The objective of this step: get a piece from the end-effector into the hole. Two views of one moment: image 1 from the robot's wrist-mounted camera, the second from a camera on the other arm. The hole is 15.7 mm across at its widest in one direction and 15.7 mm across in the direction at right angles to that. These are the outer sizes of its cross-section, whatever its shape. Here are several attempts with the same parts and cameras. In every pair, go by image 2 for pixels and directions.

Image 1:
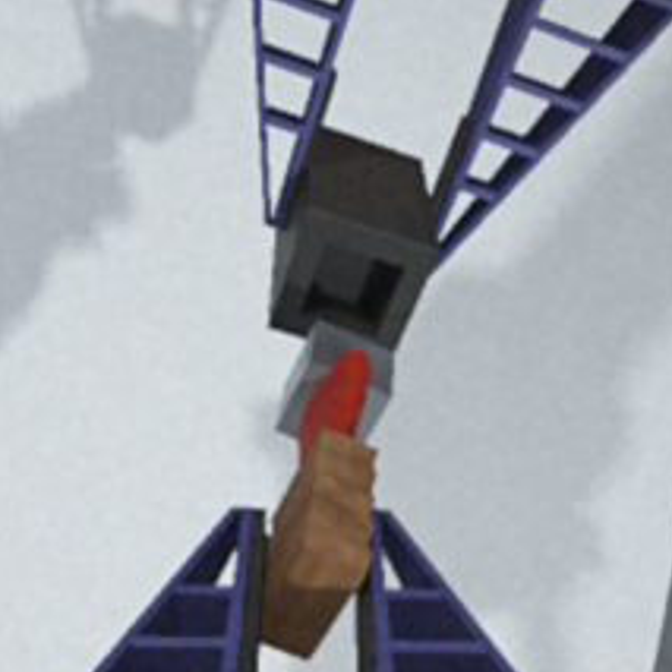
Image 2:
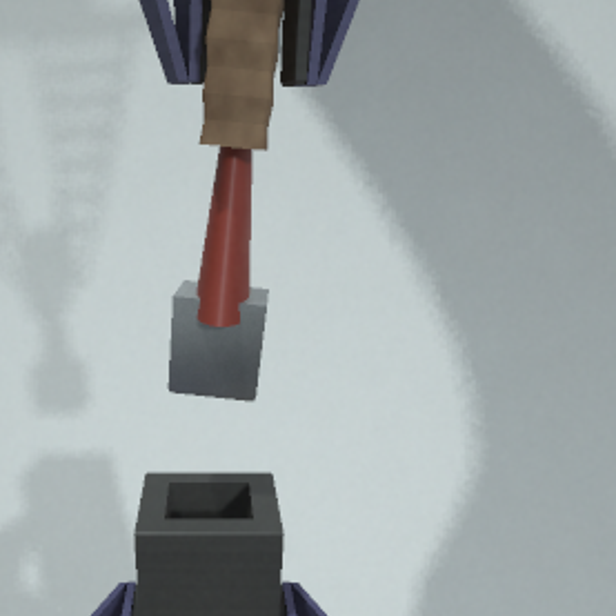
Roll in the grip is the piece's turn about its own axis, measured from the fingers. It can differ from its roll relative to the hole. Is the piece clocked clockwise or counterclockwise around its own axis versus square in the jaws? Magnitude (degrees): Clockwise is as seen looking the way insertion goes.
23 degrees clockwise
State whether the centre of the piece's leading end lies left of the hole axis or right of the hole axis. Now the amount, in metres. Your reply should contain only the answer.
0.0011 m right
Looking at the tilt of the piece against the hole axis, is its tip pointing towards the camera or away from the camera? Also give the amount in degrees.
0 degrees
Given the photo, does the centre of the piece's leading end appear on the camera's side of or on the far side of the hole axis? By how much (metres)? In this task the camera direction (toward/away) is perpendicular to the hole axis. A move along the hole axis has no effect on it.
0.0052 m to the far side
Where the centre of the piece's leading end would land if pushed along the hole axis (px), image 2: (214,488)

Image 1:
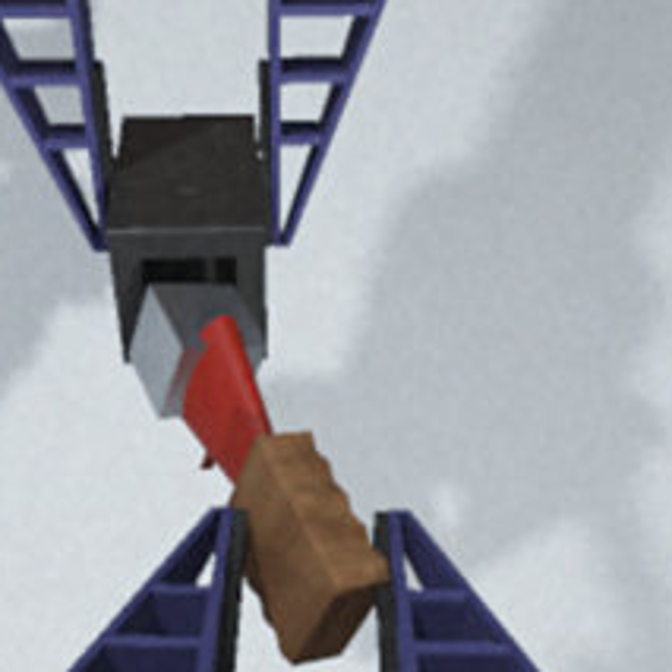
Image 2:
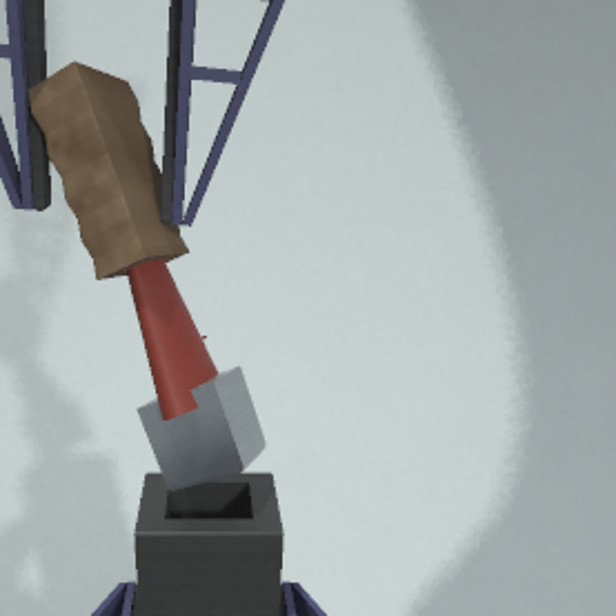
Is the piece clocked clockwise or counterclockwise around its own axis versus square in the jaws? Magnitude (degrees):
22 degrees clockwise
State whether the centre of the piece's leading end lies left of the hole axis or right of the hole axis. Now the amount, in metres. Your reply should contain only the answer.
0.0019 m right
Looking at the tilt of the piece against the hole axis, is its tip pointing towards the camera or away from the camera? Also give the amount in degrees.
12 degrees towards
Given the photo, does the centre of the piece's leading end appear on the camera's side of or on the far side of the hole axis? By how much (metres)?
0.0002 m to the camera's side
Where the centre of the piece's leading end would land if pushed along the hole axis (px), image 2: (219,500)

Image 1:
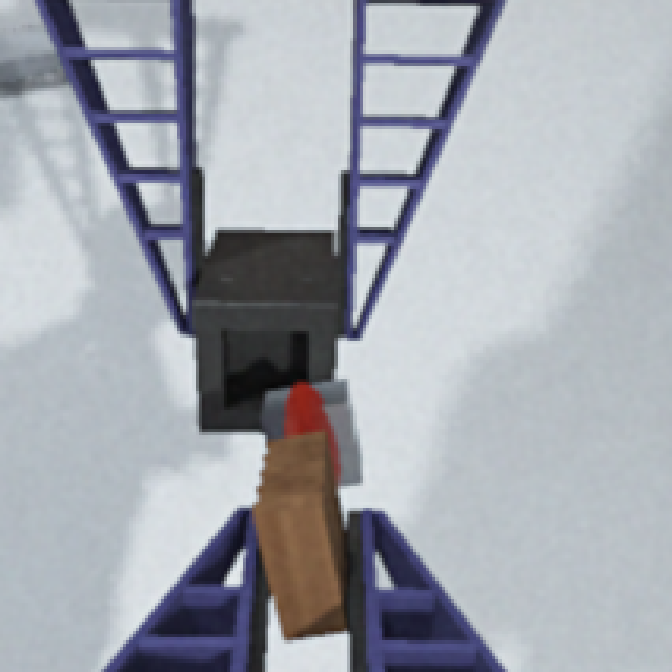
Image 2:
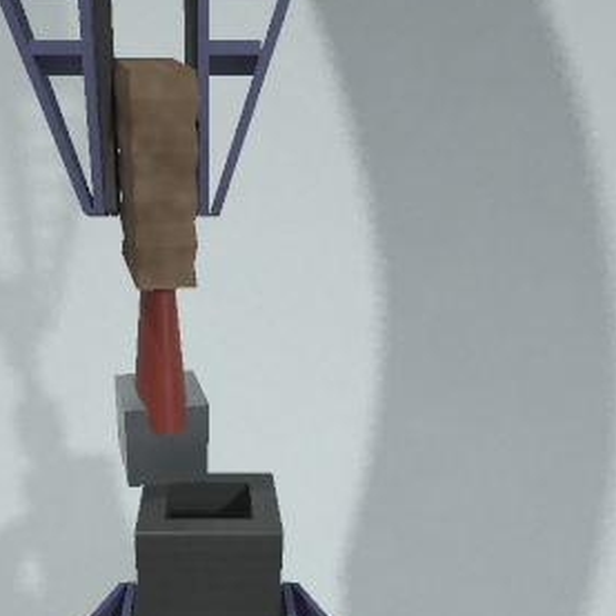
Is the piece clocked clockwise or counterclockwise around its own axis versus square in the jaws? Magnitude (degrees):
12 degrees counterclockwise
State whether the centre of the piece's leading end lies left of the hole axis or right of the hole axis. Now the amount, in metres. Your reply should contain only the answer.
0.0088 m left
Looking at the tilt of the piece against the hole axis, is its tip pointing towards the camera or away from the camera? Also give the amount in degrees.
8 degrees away
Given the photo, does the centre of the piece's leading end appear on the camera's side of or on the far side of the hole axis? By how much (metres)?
0.0086 m to the far side
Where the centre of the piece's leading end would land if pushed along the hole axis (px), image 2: (162,481)
